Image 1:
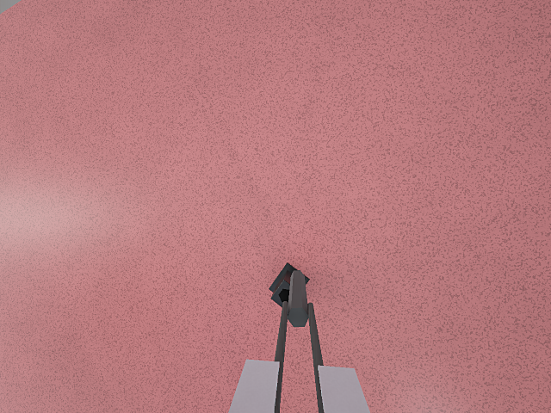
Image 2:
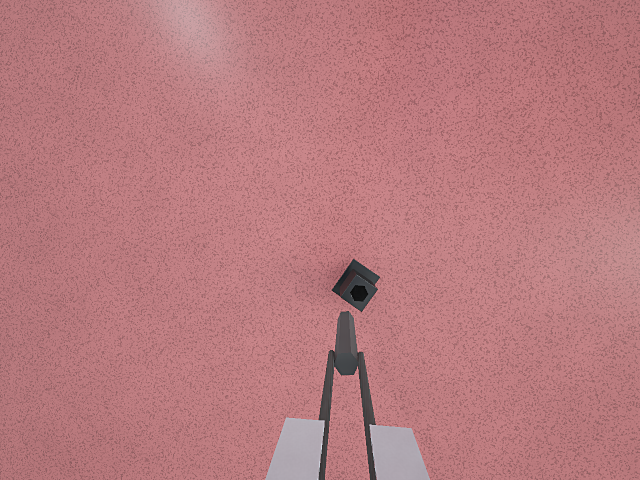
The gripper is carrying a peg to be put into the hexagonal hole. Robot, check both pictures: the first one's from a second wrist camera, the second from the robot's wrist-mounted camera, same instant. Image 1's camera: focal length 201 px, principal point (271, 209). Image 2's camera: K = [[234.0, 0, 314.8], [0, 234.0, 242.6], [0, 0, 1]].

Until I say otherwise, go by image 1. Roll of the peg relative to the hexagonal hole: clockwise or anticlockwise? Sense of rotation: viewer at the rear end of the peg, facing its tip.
anticlockwise

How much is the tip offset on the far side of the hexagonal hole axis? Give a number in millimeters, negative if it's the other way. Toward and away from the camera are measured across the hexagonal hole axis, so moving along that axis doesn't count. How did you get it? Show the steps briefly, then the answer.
Image 1: tip at (297, 276), hexagonal hole at (286, 296)
Image 2: tip at (345, 318), hexagonal hole at (359, 293)
Let g be the gap along the axis, d the offset away from image 1's camera, and s the offset to the right in image 1
s ≈ 7.4 mm
In image 1 it looks -21.4 mm out along the axis: 0.38 g + 0.92 d - 0.04 s = -21.4
In image 2 it looks 15.2 mm out along the axis: 0.26 g - 0.79 d - 0.56 s = 15.2
Solving: g = 2.1 mm, d = -23.8 mm
Final answer: -23.8

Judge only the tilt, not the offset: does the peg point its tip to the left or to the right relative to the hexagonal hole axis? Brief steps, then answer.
Tip at (297, 276)
50 mm back along its center line: (297, 297)
If it were straight, that would be at (294, 295)
The difference has a component of 3.4 px to the right
At about 1.31 px/mm, that's 3.4 / 1.31 = 2.6 mm
Its rear end leans asin(2.6 / 50) = 3° that way, so its tip points to the left
Final answer: left
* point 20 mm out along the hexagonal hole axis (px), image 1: (284, 304)
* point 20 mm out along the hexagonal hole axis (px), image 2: (361, 299)
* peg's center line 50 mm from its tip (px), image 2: (345, 341)
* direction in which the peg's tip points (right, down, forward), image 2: [0.13, 0.00, 0.99]
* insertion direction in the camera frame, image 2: [0.08, -0.03, 1.00]
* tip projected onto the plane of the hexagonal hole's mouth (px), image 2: (345, 317)
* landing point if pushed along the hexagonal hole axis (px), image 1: (297, 275)

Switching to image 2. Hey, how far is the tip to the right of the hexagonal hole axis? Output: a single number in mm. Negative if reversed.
-17.2

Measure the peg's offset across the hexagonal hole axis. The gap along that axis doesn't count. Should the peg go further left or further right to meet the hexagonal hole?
right
